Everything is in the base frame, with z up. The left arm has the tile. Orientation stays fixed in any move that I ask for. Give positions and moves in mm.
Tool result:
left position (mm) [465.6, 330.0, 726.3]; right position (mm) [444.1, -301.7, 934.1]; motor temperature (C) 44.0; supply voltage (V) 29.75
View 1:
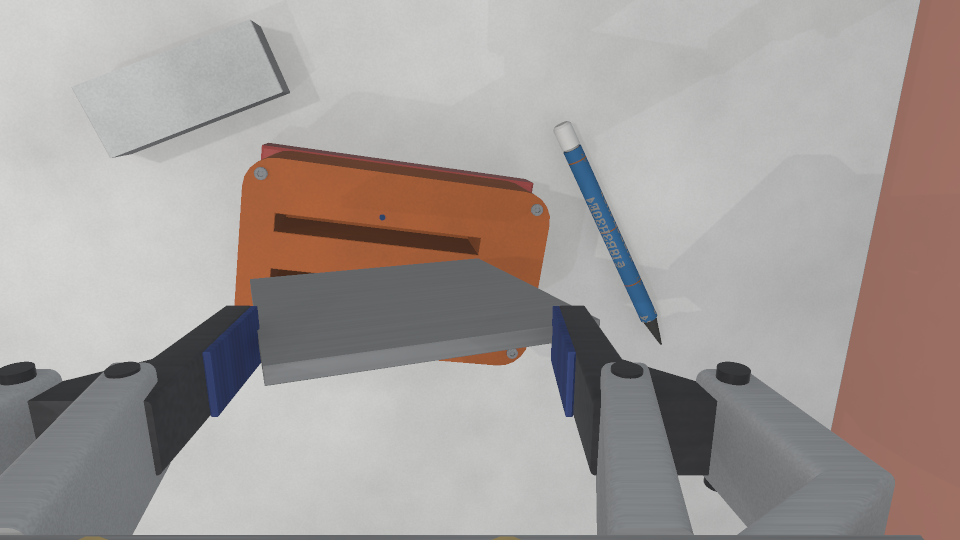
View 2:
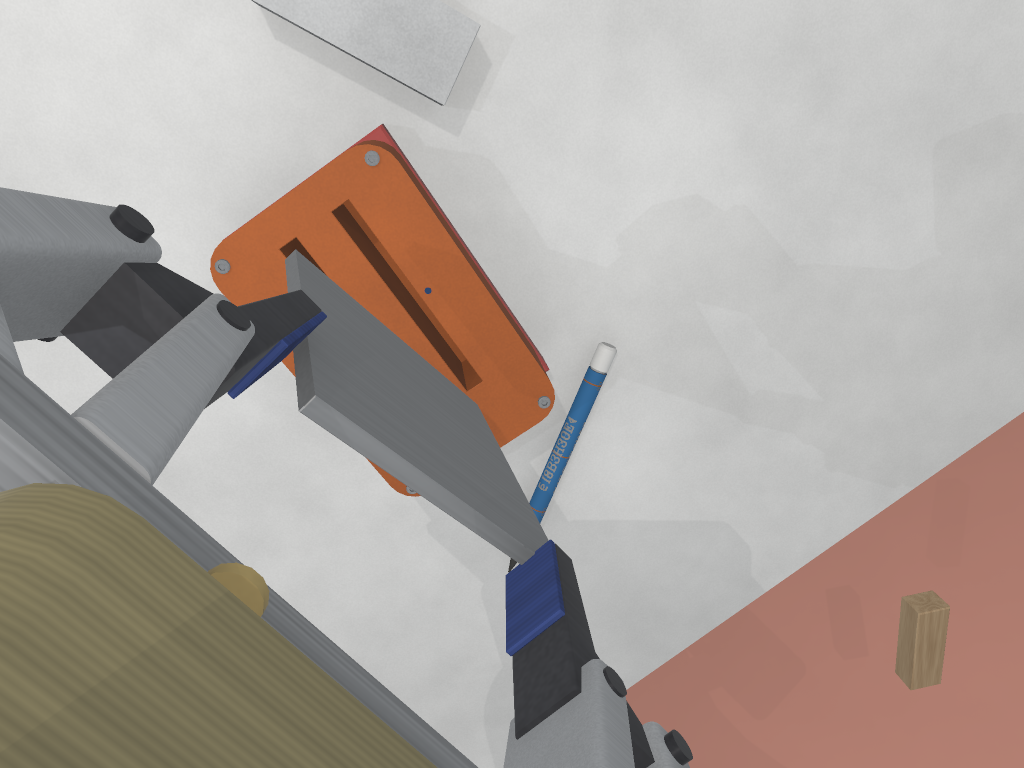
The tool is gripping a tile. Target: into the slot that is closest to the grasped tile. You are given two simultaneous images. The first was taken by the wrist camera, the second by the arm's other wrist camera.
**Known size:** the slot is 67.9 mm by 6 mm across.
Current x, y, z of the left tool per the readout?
[465.6, 330.0, 726.3]
